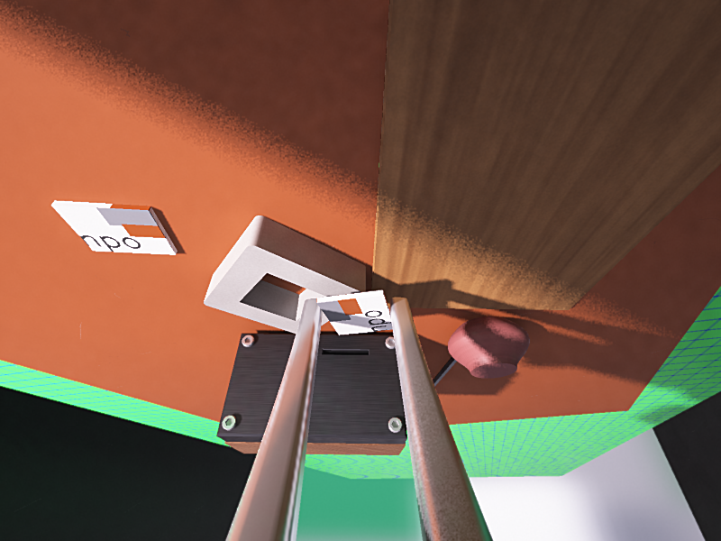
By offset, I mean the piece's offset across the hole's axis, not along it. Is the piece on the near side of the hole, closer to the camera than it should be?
Yes
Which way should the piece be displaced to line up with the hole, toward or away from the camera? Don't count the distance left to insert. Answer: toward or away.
away
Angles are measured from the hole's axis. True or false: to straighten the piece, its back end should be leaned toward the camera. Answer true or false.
false
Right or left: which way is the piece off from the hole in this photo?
It's off to the right.
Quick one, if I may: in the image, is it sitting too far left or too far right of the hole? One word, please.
right
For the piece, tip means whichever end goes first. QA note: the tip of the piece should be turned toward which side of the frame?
Left
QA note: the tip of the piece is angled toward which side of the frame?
Right
